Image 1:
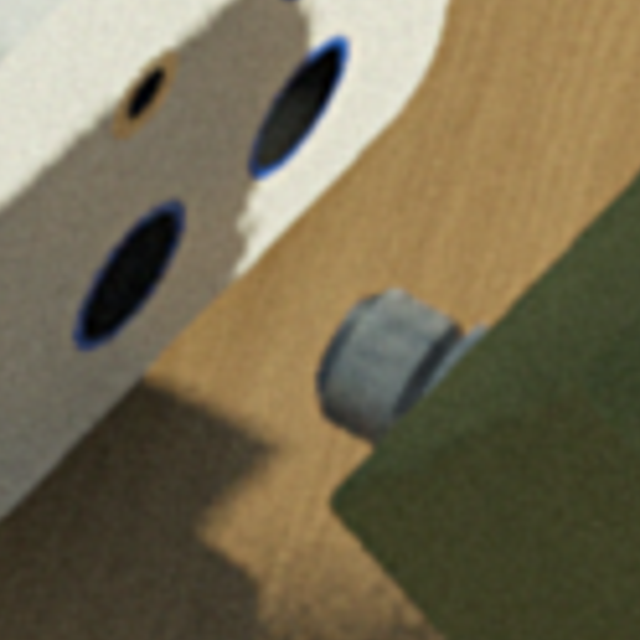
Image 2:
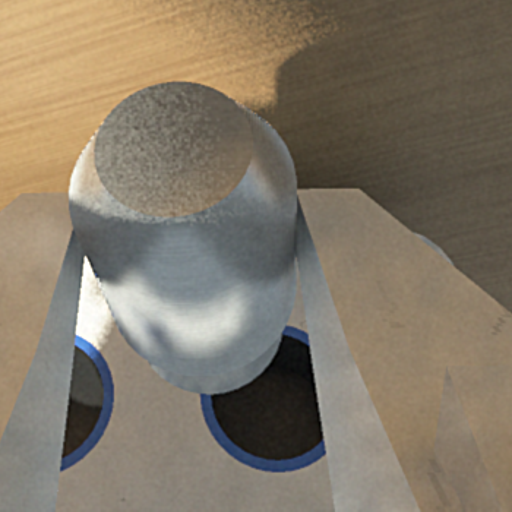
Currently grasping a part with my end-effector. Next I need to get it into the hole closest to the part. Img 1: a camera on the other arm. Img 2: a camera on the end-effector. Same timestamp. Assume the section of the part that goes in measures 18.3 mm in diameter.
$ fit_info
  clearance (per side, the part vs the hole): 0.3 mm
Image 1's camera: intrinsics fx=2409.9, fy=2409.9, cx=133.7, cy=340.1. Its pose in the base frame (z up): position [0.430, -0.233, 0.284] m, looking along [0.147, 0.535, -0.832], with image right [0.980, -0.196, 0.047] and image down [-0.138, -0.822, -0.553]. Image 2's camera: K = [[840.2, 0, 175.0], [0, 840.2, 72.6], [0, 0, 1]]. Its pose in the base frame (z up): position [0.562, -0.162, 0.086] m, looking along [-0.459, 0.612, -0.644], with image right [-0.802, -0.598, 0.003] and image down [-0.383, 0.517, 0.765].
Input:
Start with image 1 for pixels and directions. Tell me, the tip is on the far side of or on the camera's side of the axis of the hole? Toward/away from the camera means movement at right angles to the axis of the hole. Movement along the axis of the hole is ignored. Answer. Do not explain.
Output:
Far side

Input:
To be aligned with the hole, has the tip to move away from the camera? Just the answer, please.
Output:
No

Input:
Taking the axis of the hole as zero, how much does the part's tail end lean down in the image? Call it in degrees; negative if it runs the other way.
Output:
-4

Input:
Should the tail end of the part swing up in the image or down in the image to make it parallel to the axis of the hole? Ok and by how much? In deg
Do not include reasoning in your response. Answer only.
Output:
Down, 4°

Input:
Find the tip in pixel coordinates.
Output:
(343, 343)

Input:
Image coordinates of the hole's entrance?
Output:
(130, 276)

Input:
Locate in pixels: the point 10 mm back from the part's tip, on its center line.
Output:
(413, 384)

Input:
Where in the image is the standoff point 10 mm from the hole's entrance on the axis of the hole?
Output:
(194, 320)

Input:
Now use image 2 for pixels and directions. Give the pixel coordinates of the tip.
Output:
(210, 326)

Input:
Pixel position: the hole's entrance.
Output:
(273, 393)

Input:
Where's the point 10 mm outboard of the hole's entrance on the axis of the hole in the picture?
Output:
(275, 368)

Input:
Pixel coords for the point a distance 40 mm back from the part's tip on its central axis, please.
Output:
(176, 161)

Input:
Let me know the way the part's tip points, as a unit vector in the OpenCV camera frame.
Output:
[0.11, 0.61, 0.79]

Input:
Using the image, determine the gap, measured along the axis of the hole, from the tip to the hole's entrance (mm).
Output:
25.9 mm

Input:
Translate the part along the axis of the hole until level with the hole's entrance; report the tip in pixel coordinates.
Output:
(214, 397)

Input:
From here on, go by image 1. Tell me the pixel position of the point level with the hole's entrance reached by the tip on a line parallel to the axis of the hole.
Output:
(175, 230)

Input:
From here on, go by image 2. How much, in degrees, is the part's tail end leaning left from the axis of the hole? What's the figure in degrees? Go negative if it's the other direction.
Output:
3

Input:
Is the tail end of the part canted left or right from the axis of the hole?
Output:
Left
